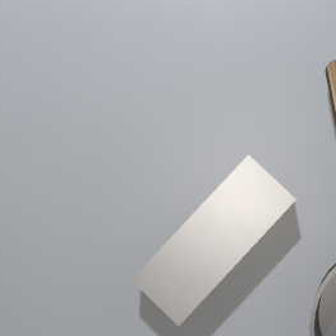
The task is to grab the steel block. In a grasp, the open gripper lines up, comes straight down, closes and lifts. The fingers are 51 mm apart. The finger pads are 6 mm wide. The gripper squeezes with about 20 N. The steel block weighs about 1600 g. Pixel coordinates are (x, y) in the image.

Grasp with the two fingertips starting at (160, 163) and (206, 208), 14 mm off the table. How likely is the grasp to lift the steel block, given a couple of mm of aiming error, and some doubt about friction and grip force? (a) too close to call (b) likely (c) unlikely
c
